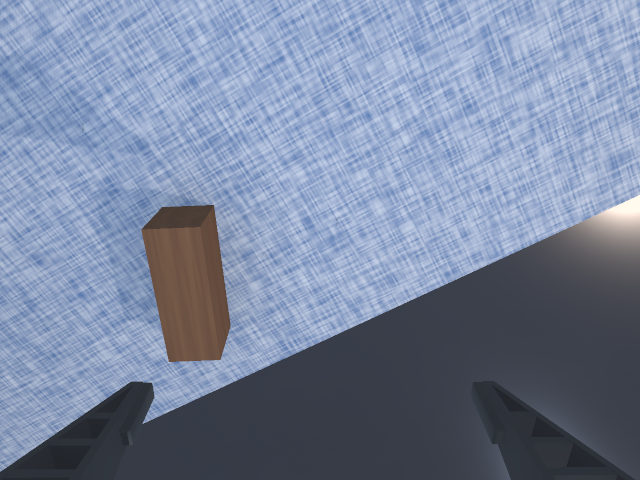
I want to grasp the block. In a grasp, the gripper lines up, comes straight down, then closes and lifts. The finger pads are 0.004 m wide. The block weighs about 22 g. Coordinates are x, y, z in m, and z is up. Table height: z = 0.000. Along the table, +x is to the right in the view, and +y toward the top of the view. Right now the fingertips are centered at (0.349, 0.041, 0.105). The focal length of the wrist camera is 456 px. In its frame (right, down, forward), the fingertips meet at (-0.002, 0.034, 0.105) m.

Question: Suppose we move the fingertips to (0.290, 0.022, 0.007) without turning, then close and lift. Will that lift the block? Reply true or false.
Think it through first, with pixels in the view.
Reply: Open fingertips: (98, 269) and (263, 270)
Their height above the table: 0.007 m
Way in: clear.
The fingers overlap it by 0.019 m from their tips.
Width at the pads: 0.022 m
Once gripped, the pads press on it head-on.
Weight: about 22 g
Center of mass: (191, 283), 0.004 m horizontally from the middle of where it's gripped
The pads can hold that.
Answer: true

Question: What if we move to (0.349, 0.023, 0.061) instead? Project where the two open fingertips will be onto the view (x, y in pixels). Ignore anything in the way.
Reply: (204, 341) and (422, 341)

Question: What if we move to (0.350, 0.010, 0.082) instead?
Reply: (197, 416) and (437, 416)

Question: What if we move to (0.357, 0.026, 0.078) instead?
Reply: (217, 367) and (463, 367)
